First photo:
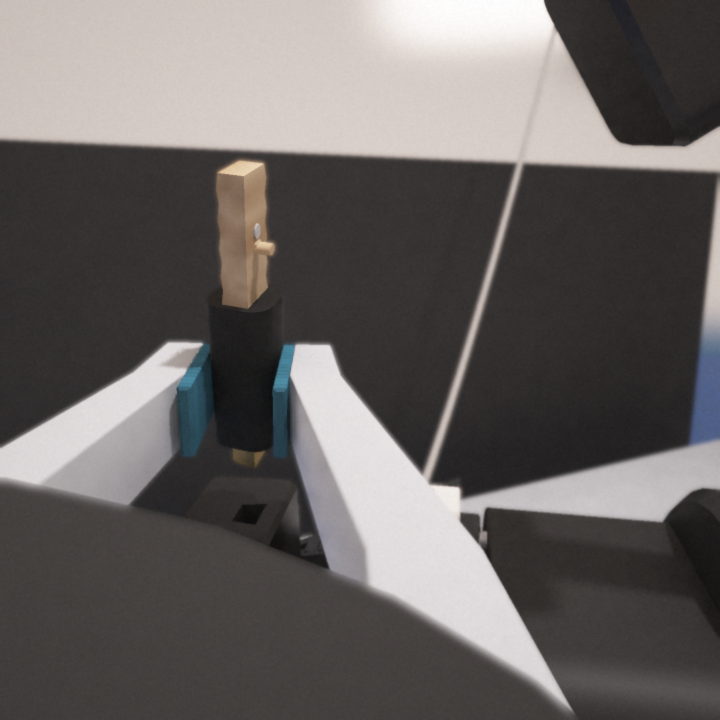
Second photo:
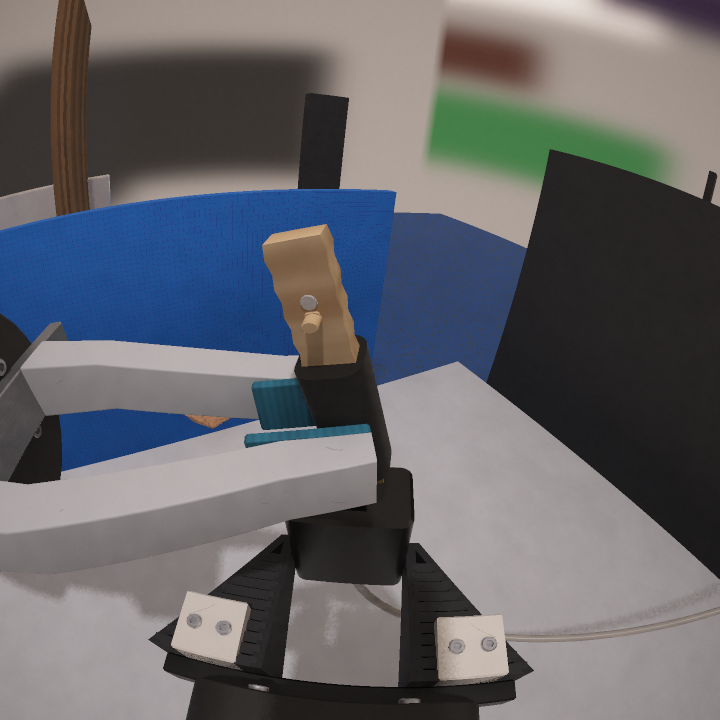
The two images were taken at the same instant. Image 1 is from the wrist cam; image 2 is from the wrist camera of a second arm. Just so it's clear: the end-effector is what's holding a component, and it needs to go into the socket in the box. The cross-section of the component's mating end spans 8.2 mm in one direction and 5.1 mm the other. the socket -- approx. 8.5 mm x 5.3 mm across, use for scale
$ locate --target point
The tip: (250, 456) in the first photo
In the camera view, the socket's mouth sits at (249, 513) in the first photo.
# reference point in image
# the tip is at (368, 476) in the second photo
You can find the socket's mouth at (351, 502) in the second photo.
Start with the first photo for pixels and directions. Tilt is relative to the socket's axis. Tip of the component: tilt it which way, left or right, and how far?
2° to the right

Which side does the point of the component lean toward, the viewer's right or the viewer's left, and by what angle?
The viewer's left, 2°
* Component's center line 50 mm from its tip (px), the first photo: (243, 227)
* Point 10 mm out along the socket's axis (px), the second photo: (351, 478)
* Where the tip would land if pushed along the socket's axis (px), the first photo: (254, 503)
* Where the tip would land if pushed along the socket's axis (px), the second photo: (367, 503)
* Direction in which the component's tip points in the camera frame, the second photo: [0.20, 0.77, 0.60]

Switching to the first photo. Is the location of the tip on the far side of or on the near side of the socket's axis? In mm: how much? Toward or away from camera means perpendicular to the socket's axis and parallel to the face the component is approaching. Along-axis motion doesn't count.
Far side, 3.9 mm

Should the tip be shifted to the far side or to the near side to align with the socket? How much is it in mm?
Near side, 3.9 mm

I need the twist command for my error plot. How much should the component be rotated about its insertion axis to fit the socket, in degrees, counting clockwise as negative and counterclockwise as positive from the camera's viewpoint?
5°
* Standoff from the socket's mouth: 11.1 mm
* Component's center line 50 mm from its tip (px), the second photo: (311, 292)

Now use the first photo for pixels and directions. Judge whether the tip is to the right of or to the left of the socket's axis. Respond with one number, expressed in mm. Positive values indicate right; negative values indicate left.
+1.4

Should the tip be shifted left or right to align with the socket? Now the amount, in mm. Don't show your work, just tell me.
Left, 1.4 mm
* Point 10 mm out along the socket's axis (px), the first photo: (245, 470)

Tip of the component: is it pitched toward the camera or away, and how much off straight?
Away, 14°

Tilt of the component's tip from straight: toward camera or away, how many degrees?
Away, 14°

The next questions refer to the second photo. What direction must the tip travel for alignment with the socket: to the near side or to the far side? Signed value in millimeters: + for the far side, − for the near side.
+0.1

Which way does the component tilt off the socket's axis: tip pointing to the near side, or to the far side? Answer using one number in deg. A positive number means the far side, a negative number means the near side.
+6

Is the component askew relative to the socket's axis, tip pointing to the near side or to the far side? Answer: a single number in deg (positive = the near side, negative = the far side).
-6

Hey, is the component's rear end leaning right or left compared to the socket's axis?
Left
